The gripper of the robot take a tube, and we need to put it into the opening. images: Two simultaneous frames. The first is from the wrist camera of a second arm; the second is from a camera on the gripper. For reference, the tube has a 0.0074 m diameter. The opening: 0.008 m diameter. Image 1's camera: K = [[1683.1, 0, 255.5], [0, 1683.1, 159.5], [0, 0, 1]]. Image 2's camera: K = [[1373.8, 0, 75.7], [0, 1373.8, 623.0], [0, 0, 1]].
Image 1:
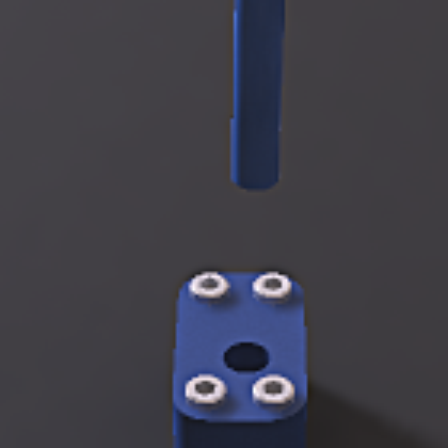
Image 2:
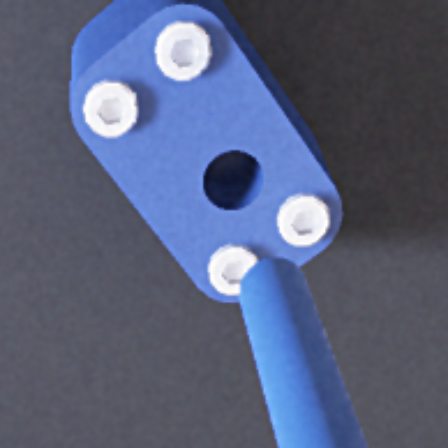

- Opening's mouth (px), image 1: [246, 357]
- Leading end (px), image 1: [255, 177]
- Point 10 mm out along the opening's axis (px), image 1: [246, 311]
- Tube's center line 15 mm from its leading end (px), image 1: [257, 96]
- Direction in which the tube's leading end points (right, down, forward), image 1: [-0.02, 0.82, 0.57]
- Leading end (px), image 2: [272, 289]
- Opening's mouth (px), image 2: [233, 180]
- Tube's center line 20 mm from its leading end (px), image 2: [298, 372]
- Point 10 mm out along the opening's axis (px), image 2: [240, 208]
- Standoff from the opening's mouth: 0.037 m
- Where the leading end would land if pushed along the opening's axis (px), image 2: [241, 172]
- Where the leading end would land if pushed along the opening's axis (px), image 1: [255, 356]

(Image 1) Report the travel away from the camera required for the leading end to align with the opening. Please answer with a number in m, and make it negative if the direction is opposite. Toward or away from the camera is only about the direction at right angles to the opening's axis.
0.000

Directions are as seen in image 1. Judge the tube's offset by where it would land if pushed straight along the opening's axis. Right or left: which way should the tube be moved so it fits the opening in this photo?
left

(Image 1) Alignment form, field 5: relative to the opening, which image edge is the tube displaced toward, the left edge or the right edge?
Right edge

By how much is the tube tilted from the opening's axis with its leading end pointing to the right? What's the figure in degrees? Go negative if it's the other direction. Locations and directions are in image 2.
-1
